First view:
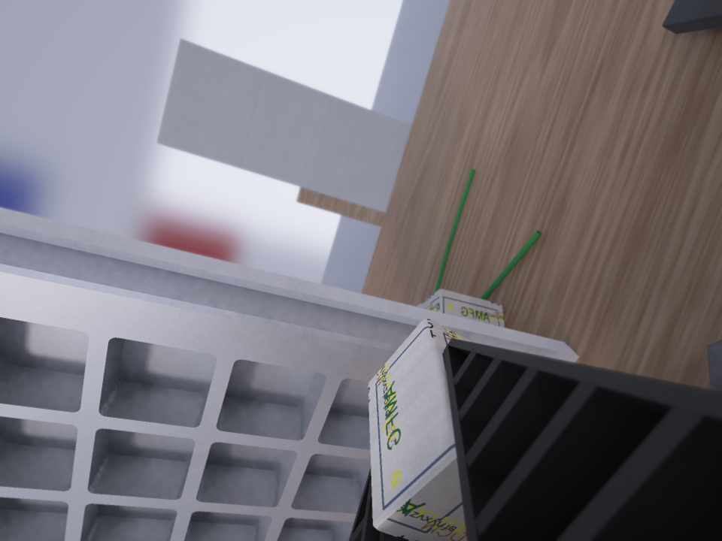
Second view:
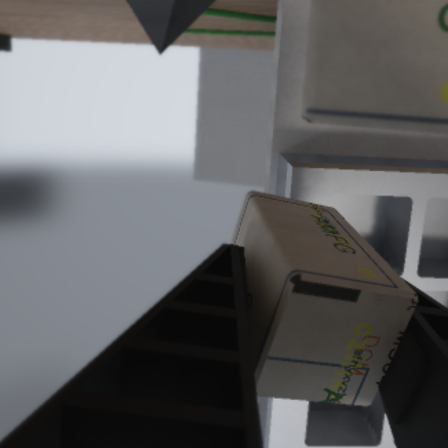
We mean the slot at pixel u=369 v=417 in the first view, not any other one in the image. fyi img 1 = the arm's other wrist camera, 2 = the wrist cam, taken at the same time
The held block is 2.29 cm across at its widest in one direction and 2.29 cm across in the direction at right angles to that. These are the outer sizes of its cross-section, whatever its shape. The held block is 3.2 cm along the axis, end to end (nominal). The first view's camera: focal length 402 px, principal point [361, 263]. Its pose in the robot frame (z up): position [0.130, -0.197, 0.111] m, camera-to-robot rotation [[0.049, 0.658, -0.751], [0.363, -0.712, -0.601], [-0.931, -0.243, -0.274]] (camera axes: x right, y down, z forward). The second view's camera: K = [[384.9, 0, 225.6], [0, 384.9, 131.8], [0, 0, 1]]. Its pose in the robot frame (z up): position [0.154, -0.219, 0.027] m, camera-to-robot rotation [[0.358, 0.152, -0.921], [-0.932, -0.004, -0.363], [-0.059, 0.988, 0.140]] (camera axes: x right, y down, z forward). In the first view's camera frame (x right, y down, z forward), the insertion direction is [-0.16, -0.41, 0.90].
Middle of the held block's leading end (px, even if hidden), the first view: [435, 371]
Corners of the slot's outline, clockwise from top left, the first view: [342, 377], [423, 391], [393, 452], [316, 443]
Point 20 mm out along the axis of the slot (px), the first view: [384, 482]
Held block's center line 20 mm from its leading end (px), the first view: [454, 450]
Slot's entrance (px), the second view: [367, 236]
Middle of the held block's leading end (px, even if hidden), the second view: [278, 241]
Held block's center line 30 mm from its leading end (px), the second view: [331, 339]
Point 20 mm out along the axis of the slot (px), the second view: [404, 272]
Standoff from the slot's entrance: 13.2 mm
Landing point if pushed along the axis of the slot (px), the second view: [268, 220]
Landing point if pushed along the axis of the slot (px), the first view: [418, 338]
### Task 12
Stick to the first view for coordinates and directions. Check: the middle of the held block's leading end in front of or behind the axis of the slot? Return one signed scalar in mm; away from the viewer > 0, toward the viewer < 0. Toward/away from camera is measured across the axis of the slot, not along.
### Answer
-20.3
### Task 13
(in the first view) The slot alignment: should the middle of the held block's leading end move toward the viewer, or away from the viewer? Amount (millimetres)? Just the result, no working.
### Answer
Away, 20.3 mm
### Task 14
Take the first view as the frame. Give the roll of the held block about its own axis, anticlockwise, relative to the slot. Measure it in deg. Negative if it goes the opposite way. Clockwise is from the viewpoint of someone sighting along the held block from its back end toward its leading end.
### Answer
-12
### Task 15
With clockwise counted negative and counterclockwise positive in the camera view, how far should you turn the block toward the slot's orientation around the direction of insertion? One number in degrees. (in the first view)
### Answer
+12°
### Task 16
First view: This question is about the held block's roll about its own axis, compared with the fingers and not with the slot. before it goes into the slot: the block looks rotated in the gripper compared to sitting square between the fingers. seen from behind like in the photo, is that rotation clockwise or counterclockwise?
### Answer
clockwise
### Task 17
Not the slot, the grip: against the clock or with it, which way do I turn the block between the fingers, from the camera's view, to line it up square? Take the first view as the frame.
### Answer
against
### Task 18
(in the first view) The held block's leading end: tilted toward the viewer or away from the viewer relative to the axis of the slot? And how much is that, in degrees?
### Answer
Toward, 1°
